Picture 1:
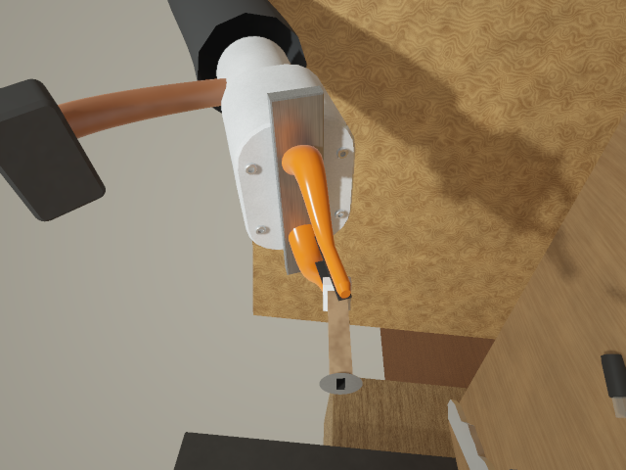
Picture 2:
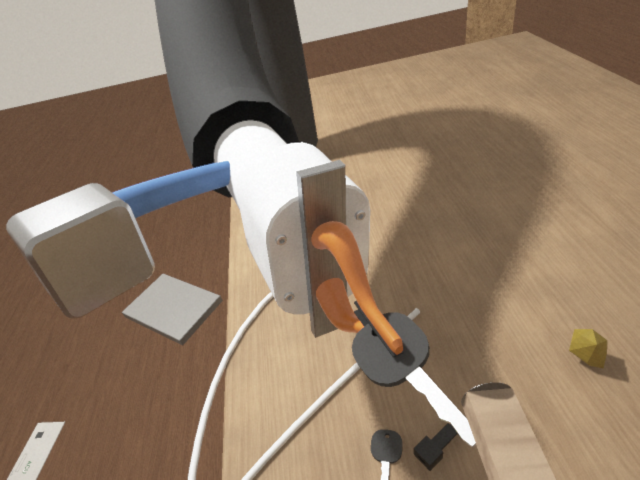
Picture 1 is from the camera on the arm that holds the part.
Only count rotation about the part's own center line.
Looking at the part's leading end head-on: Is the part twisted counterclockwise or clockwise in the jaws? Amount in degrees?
Counterclockwise, 19°
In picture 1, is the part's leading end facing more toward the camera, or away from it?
Away
